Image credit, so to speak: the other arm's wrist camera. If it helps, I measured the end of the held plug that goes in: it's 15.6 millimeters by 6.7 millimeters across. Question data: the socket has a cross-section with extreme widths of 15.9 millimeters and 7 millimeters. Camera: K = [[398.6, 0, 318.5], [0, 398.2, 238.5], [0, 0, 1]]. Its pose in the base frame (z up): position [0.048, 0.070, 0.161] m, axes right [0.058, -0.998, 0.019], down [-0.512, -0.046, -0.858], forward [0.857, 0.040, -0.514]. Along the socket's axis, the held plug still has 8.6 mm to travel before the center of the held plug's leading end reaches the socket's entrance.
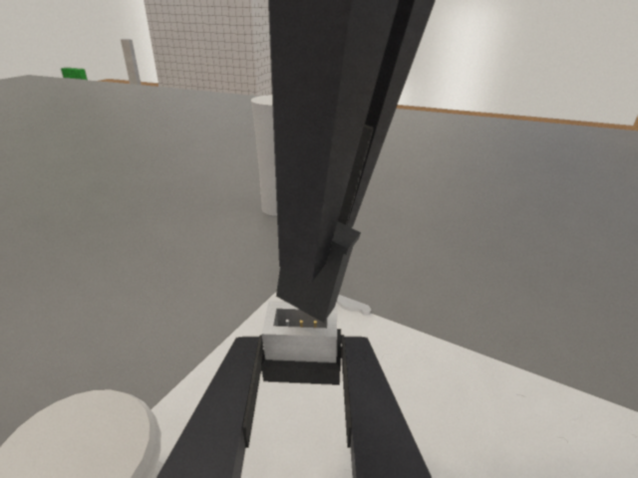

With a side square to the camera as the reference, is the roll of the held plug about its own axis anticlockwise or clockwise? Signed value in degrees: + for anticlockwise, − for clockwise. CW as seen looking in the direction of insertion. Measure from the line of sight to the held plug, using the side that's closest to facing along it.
-20

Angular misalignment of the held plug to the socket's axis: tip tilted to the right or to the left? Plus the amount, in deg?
Left, 10 degrees

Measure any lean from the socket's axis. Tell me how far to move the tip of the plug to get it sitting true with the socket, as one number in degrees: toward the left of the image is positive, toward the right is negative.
-10°

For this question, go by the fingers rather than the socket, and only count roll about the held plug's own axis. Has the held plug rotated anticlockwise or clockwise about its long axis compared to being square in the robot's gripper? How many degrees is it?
Clockwise, 2 degrees

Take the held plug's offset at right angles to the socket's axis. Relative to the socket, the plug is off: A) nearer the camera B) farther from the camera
A

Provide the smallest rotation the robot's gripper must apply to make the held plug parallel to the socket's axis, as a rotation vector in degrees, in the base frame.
[-10, 2, -1]

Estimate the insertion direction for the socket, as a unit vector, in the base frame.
[0.13, -0.02, -0.99]

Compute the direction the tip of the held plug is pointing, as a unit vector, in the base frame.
[0.17, 0.15, -0.97]

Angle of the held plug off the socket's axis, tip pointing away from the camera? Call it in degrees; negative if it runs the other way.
3

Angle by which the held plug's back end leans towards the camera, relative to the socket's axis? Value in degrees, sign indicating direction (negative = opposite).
3

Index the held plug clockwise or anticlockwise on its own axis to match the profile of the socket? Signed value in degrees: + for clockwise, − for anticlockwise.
-25

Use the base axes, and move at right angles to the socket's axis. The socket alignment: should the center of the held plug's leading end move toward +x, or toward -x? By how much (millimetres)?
+x, 1 mm

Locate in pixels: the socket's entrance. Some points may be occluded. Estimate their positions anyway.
[301, 318]

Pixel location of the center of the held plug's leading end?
[305, 302]

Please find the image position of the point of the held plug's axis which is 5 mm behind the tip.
[307, 290]

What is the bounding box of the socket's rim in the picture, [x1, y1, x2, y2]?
[273, 308, 328, 328]

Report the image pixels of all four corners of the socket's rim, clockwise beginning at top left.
[276, 308], [328, 310], [327, 328], [273, 326]

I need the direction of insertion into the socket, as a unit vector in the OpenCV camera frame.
[0.01, 0.78, 0.62]

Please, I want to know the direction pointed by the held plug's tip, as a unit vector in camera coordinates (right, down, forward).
[-0.16, 0.74, 0.65]

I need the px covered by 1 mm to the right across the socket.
3.4

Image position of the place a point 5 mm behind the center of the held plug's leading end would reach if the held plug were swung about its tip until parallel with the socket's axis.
[304, 290]

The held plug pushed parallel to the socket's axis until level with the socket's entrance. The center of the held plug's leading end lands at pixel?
[306, 322]
